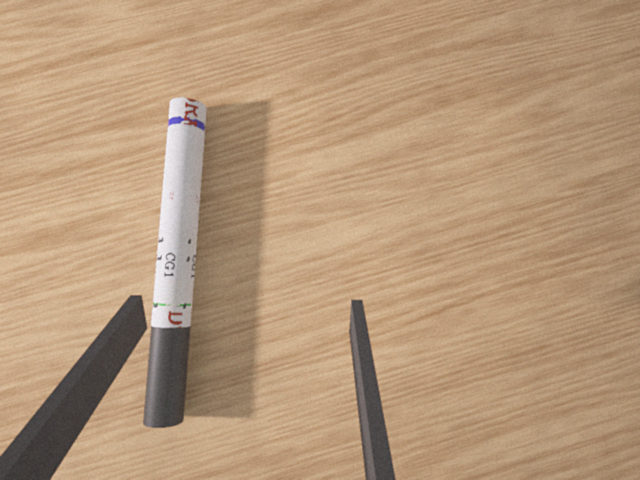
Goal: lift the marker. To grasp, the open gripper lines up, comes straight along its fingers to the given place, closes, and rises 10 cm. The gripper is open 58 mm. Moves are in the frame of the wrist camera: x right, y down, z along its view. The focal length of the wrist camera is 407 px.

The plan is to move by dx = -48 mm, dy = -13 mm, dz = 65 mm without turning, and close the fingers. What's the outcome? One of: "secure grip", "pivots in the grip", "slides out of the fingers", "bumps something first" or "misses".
secure grip
